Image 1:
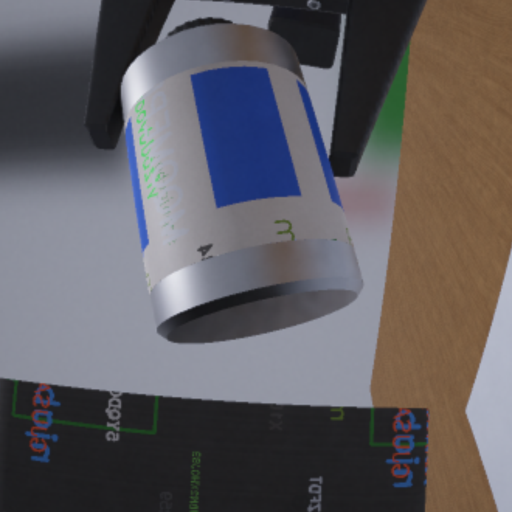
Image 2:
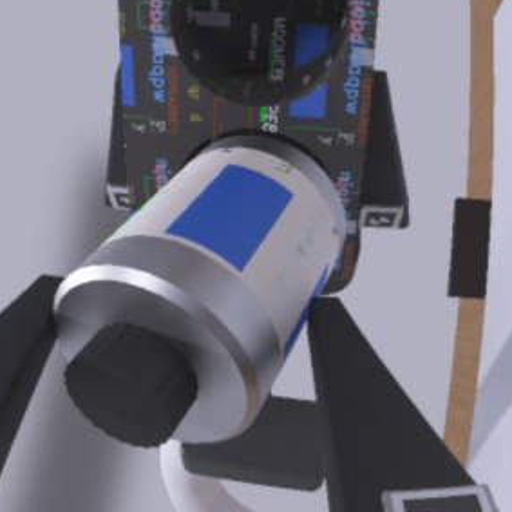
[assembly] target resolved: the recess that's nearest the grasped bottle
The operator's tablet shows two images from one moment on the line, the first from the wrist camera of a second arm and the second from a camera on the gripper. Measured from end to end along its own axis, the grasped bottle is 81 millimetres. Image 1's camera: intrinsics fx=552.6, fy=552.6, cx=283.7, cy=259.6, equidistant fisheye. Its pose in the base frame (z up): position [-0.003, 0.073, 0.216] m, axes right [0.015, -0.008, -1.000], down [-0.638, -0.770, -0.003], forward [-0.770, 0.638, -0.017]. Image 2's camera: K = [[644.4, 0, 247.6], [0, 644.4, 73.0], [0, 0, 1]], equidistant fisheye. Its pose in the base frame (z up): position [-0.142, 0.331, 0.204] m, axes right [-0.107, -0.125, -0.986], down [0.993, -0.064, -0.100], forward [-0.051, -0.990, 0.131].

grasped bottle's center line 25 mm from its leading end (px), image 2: (229, 257)

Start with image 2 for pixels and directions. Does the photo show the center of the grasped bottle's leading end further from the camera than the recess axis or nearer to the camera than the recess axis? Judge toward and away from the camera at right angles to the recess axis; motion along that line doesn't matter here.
nearer
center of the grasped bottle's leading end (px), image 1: (262, 319)
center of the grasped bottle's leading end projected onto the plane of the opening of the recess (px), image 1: (258, 406)
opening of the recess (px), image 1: (236, 404)
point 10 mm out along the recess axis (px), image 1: (238, 358)
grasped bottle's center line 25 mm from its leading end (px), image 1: (240, 222)
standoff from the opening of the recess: 20.4 mm
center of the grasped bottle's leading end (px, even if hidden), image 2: (264, 211)
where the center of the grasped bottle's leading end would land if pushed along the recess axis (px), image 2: (269, 177)

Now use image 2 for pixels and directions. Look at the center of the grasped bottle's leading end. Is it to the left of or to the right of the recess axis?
right
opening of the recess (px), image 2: (254, 202)

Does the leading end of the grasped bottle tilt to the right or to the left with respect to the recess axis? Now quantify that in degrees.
right, 16°

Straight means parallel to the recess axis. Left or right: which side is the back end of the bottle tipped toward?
Left

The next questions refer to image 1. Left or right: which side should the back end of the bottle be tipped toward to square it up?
Right

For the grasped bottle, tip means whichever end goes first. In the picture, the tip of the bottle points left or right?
right
